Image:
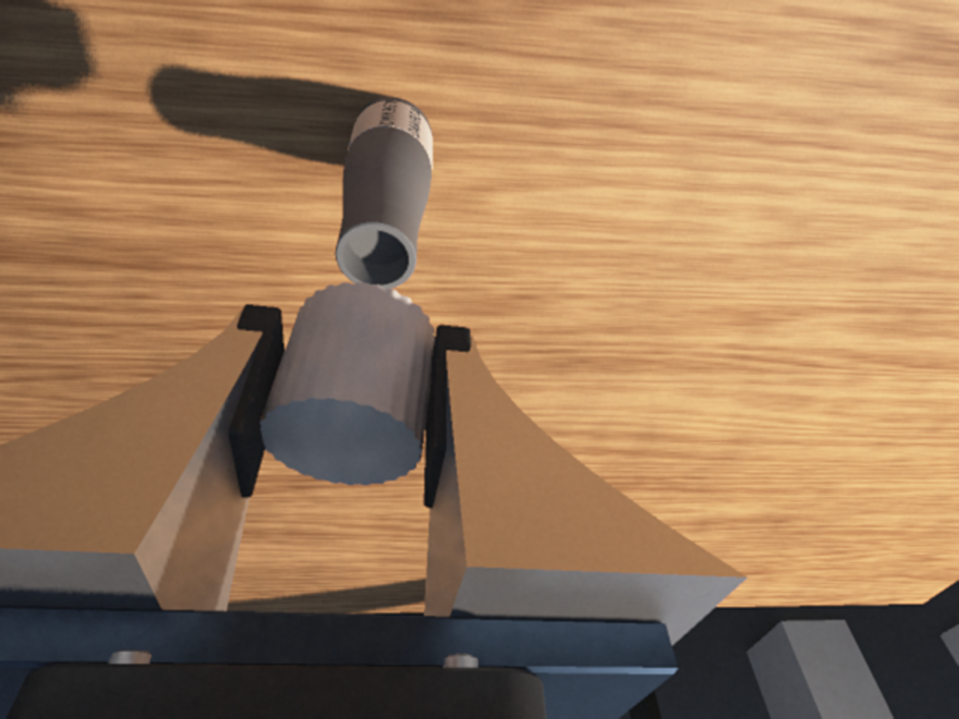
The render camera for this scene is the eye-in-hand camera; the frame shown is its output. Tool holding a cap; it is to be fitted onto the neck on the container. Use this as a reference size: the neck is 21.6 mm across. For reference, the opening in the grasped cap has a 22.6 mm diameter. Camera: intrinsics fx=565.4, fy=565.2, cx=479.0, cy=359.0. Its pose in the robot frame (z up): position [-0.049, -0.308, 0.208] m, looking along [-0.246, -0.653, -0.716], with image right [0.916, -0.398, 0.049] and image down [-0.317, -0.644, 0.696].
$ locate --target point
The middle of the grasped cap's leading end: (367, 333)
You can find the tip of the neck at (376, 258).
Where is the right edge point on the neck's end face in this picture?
(414, 265)

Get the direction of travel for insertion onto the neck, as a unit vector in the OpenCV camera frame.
[-0.05, -0.70, 0.72]

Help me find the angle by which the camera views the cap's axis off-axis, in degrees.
48

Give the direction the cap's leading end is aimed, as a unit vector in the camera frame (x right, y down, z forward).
[0.04, -0.76, 0.65]

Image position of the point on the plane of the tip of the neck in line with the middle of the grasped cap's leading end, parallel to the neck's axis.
(382, 225)

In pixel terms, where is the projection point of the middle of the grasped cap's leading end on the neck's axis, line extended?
(360, 368)

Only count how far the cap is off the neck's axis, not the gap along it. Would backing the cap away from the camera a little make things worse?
No

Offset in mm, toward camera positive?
10.4 mm

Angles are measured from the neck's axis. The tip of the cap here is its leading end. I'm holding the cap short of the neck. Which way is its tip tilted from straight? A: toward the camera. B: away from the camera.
A

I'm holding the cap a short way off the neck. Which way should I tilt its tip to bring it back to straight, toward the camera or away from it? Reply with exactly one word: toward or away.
away

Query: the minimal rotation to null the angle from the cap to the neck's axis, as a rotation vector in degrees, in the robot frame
[-3, 7, 0]

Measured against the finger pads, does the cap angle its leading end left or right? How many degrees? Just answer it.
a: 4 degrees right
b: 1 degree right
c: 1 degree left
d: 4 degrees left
a

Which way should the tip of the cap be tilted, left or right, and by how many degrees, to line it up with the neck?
Left, 4 degrees

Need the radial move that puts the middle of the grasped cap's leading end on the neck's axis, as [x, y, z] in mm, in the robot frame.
[-6.6, -8.0, 0.0]

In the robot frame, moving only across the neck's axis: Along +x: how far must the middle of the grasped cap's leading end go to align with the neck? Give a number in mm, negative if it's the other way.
-6.6

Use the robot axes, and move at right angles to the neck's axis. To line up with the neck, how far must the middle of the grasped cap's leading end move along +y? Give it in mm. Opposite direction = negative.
-8.0

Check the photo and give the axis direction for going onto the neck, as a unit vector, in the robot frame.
[0.00, 0.00, -1.00]
